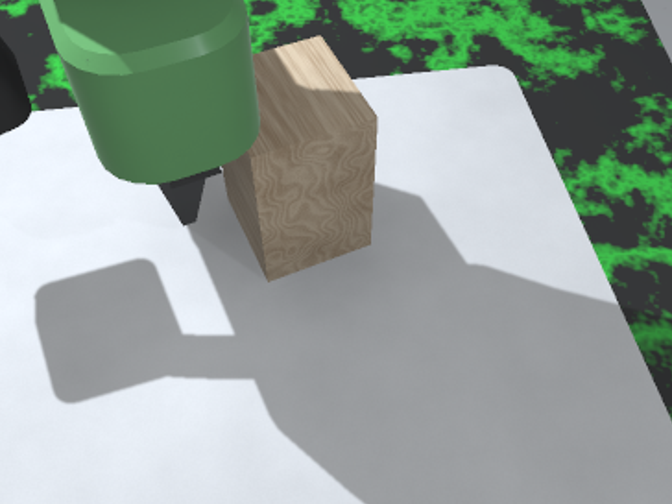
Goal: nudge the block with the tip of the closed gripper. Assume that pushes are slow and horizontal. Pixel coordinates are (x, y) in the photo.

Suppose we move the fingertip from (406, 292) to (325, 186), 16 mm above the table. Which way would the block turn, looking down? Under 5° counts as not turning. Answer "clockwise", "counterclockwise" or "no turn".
counterclockwise
